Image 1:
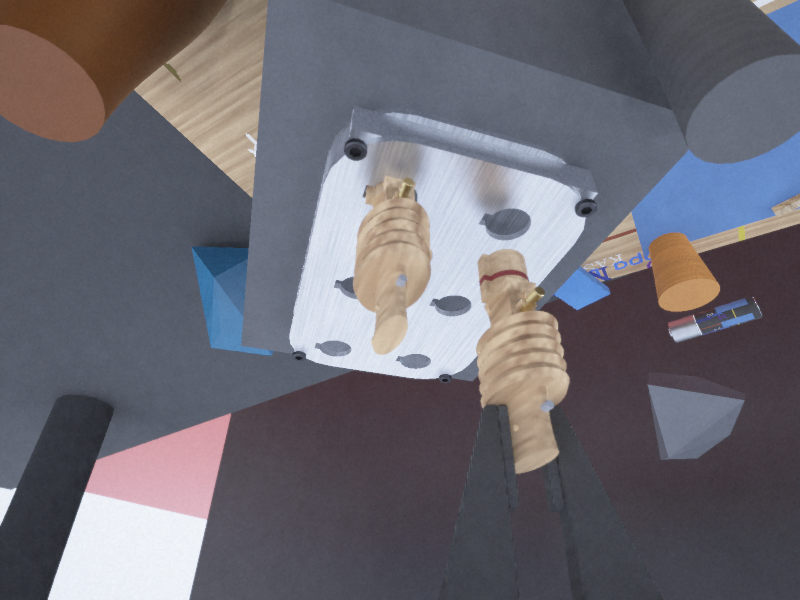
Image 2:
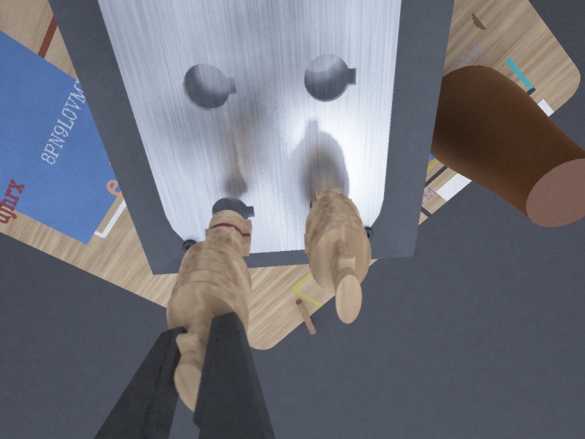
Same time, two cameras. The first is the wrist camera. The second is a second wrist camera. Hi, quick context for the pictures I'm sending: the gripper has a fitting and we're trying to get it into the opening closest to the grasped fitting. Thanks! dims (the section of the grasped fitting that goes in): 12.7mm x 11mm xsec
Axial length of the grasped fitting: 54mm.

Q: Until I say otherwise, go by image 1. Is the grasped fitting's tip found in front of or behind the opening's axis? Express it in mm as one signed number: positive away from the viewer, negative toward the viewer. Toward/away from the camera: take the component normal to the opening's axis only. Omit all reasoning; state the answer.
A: 2
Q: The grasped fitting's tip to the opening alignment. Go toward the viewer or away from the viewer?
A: Toward
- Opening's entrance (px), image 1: (508, 225)
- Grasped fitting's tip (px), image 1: (504, 261)
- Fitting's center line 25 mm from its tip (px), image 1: (515, 341)
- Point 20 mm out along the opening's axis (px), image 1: (517, 281)
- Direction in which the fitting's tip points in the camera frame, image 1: [0.01, -0.81, 0.59]
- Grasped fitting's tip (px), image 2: (228, 224)
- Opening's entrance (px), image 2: (230, 213)
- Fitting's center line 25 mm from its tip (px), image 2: (216, 281)
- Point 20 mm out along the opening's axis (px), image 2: (222, 250)
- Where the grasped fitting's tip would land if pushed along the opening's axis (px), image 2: (232, 205)
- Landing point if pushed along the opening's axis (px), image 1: (499, 231)
